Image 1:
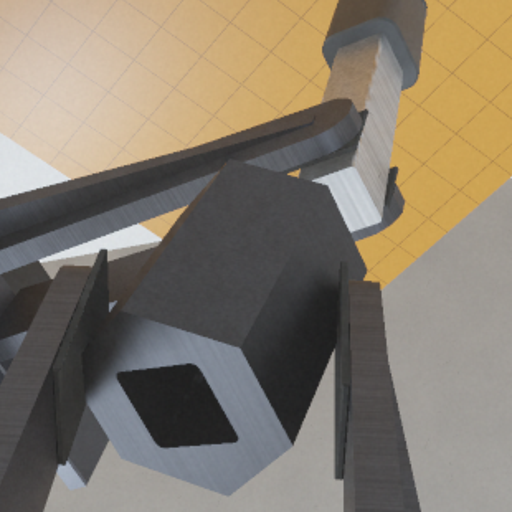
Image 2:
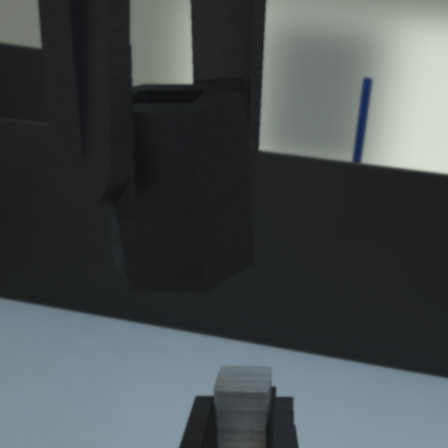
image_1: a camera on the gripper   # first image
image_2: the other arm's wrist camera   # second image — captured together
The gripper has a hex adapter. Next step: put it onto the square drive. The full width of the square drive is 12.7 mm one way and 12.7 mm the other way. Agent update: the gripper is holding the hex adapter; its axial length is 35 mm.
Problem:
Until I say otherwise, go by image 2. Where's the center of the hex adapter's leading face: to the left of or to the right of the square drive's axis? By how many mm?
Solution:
Left, 13 mm

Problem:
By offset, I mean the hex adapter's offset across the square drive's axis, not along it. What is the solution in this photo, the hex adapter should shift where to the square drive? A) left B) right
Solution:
B

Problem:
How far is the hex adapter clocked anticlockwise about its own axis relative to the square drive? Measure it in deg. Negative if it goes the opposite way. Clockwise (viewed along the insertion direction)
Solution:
-2

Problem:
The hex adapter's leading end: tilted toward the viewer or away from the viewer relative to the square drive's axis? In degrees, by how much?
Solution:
Away, 10°

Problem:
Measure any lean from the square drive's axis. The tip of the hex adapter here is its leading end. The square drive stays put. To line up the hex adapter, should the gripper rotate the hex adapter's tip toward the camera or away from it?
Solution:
Rotate the tip 10° toward the camera.

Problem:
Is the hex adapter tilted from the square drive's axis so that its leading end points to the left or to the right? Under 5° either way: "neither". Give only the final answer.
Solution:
neither

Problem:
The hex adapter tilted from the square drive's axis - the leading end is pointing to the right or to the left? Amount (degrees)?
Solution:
Right, 3°
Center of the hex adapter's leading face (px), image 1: (272, 241)
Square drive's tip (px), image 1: (337, 204)
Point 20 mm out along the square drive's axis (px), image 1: (323, 268)
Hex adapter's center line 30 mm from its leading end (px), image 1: (193, 377)
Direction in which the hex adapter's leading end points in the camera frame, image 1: [0.31, -0.45, 0.84]
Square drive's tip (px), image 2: (243, 378)
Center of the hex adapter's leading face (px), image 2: (183, 262)
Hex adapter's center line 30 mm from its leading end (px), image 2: (168, 124)
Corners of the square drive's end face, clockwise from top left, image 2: (220, 365), (271, 366), (268, 392), (212, 391)
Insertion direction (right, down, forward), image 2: [-0.01, 0.95, 0.31]
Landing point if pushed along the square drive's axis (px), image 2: (189, 380)
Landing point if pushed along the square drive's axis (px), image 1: (300, 151)
